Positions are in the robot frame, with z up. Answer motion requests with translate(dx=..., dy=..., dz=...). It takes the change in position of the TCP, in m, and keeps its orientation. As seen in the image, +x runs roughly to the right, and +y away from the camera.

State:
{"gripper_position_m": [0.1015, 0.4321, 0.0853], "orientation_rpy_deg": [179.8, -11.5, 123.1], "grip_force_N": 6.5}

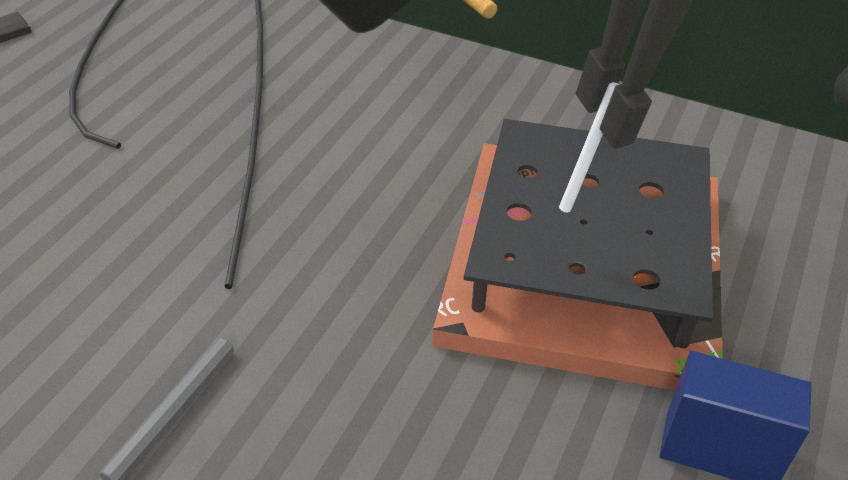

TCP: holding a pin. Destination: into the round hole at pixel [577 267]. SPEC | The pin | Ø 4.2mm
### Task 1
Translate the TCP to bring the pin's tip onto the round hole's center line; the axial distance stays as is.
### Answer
translate(dx=0.0074, dy=-0.0082, dz=0.0000)
